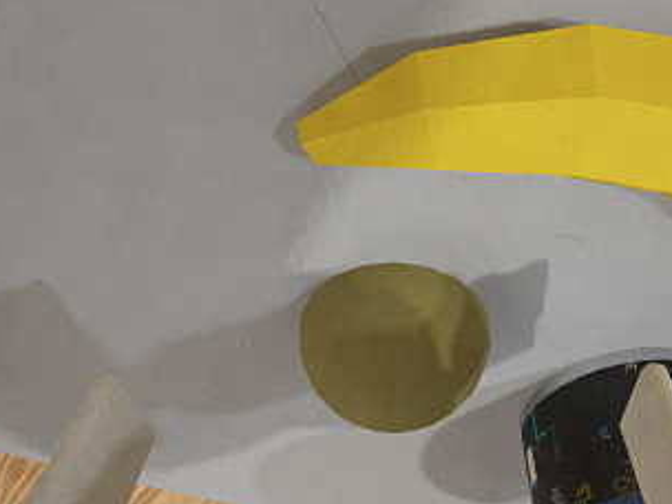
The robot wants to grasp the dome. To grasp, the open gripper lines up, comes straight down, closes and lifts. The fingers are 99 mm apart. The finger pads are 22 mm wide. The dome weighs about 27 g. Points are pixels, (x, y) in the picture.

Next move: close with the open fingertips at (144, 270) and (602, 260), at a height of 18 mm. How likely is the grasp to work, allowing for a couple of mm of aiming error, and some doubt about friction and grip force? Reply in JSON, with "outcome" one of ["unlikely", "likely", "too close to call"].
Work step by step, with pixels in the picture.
Way in: clear.
Between the pads: nothing. They close 10 mm to the side of it.
Answer: {"outcome": "unlikely"}
